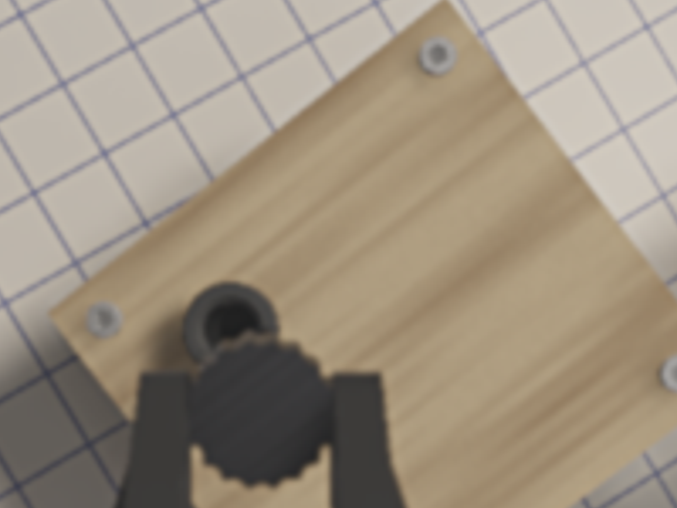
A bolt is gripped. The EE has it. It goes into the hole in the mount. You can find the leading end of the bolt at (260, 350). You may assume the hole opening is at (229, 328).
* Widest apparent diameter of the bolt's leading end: 48 px
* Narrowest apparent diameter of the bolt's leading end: 47 px
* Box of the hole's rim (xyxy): [202, 301, 256, 356]
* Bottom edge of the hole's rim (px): (229, 356)
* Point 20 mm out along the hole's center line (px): (213, 328)

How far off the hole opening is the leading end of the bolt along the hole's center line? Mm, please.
Can't tell exactly when looking along the axis: probably 0 to 16 mm. A side view would settle it.
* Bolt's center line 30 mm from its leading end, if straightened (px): (241, 354)
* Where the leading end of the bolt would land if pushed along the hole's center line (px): (263, 350)

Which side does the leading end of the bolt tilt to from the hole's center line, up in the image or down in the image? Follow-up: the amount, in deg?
Up, 8 degrees

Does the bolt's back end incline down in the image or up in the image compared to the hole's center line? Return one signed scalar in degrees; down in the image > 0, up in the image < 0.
8

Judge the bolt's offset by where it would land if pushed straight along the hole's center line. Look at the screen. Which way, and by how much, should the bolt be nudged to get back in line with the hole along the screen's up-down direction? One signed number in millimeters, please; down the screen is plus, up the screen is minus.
-3 mm

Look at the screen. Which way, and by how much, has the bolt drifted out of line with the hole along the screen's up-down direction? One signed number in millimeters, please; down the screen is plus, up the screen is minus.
+3 mm
